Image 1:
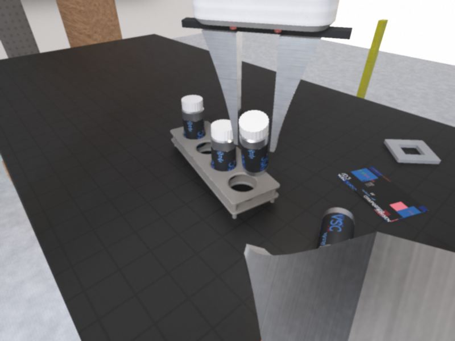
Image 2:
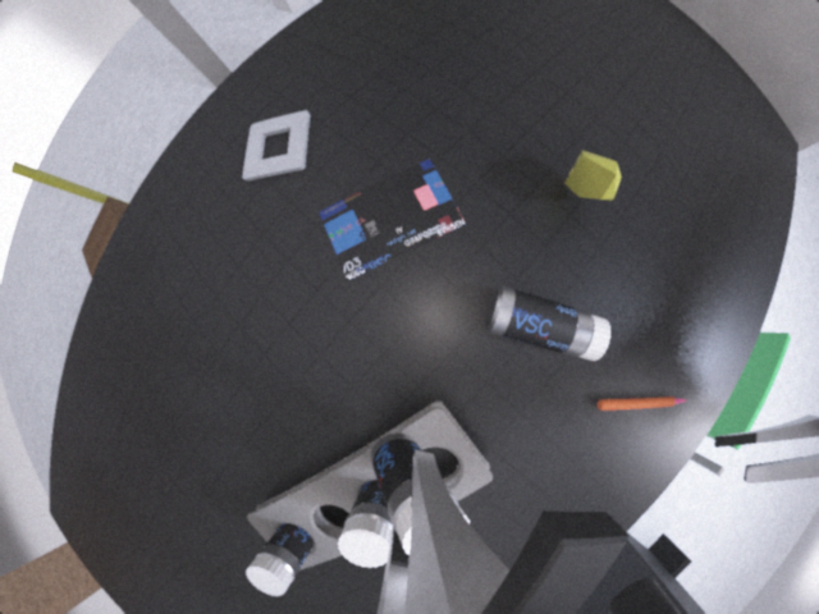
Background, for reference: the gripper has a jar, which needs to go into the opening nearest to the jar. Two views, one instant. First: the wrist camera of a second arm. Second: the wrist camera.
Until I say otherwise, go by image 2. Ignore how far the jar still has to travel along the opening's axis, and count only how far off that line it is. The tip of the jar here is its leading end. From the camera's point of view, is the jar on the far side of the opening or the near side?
The near side
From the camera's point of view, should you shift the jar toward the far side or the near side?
The far side
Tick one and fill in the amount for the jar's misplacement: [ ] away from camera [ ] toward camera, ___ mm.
Toward camera, 9.7 mm
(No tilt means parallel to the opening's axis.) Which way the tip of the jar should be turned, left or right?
It should be turned to the right.
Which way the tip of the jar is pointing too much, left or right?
It points too much to the left.
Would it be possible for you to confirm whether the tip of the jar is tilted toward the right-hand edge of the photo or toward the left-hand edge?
It is tilted toward the left-hand edge.
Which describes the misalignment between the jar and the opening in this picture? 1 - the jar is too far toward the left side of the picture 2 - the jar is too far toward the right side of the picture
1
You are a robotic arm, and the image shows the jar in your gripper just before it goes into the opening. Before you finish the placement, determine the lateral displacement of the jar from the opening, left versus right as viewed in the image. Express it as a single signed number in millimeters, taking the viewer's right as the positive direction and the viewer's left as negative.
-25.2 mm
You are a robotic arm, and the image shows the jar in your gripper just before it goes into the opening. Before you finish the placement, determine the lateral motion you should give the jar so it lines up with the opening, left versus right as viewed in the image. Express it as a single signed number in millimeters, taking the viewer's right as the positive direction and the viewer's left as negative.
+25.2 mm
